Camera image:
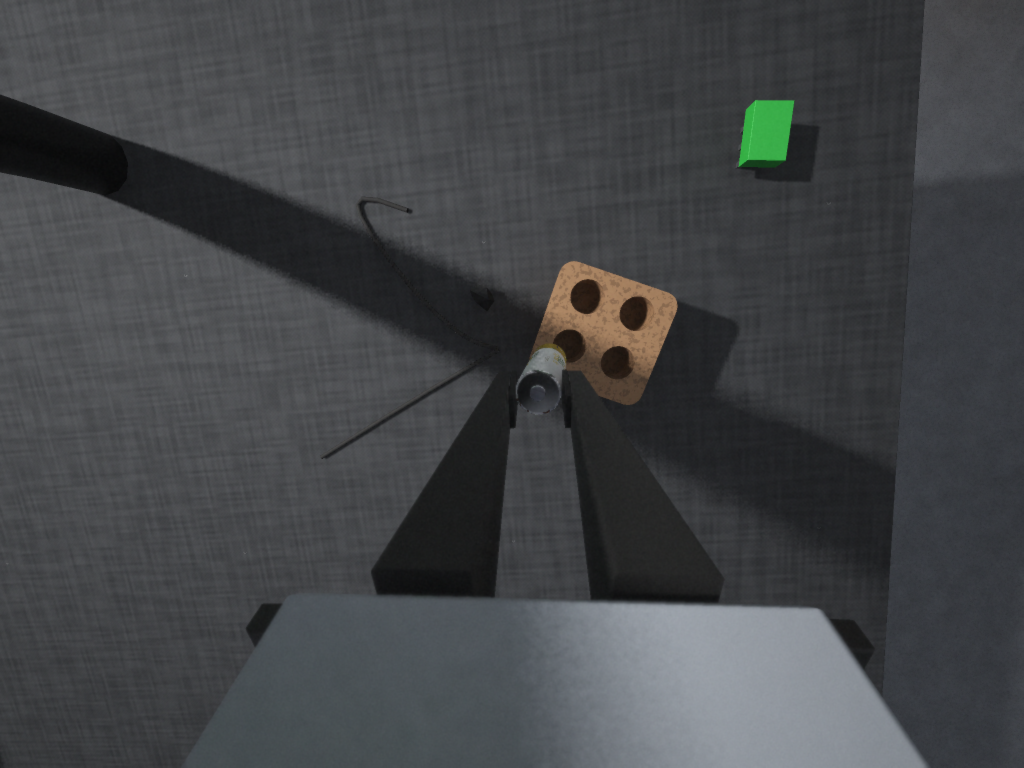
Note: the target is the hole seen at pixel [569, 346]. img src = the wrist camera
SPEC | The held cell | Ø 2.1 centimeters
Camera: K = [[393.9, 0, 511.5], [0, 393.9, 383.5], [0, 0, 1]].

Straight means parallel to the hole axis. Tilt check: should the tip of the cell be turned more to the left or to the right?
left
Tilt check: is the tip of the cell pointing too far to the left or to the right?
right
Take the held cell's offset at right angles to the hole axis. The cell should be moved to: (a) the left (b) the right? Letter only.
b
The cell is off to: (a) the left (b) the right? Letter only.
a
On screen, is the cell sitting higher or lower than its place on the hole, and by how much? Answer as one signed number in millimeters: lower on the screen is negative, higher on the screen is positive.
-6.7 mm
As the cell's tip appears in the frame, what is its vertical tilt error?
Tip tilted up
